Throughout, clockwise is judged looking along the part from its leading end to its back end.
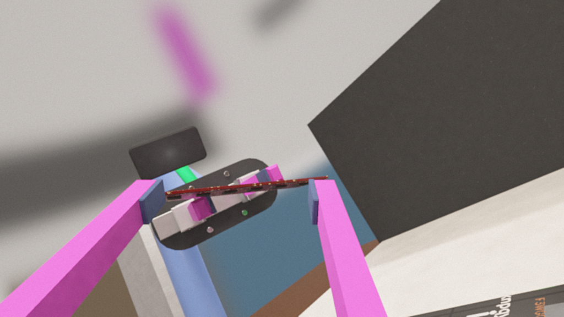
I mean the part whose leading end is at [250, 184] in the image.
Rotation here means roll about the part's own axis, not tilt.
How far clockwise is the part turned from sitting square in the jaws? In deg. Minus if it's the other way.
19
